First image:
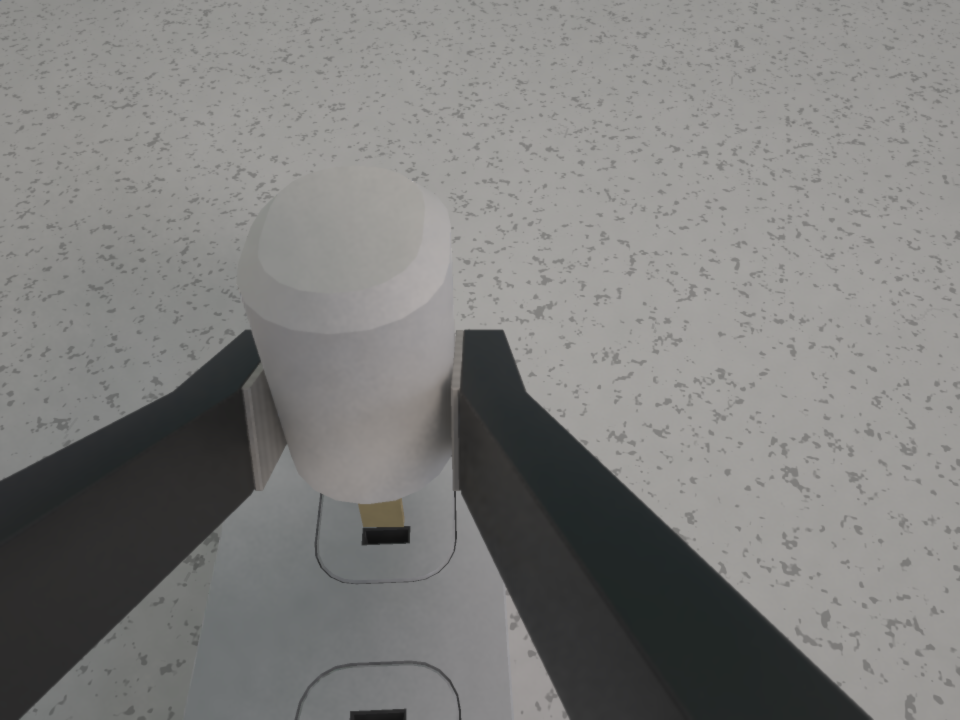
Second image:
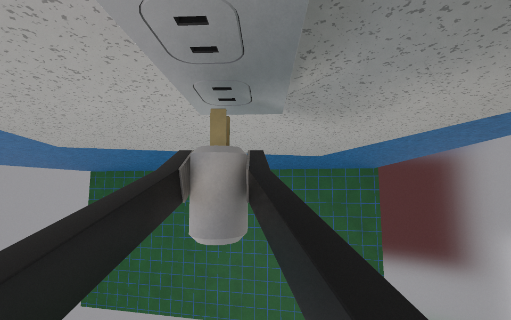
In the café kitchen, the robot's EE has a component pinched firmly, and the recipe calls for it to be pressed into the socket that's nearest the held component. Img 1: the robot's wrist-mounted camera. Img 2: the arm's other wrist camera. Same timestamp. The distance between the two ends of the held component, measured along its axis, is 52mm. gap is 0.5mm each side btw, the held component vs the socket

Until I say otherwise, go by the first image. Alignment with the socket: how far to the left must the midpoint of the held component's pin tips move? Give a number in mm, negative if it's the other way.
0
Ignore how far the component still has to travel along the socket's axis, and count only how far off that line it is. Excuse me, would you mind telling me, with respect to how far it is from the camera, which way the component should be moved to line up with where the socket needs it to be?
Farther from the camera
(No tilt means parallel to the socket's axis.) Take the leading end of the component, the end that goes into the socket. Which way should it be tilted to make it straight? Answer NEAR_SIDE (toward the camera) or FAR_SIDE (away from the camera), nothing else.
FAR_SIDE
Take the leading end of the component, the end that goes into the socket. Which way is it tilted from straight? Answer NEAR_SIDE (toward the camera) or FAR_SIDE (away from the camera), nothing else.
NEAR_SIDE
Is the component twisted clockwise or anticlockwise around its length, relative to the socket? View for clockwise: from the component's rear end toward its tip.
clockwise
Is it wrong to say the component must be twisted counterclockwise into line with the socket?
No
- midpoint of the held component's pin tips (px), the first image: (387, 489)
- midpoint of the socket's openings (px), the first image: (387, 502)
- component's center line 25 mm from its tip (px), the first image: (370, 387)
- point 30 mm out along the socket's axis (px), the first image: (368, 395)
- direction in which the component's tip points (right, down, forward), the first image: [0.00, 0.68, 0.73]
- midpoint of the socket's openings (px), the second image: (224, 94)
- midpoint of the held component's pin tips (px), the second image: (220, 112)
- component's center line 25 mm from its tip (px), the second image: (220, 171)
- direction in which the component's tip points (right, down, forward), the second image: [0.00, -1.00, 0.07]
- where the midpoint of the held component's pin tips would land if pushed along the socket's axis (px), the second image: (221, 91)
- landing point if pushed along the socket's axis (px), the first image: (392, 517)
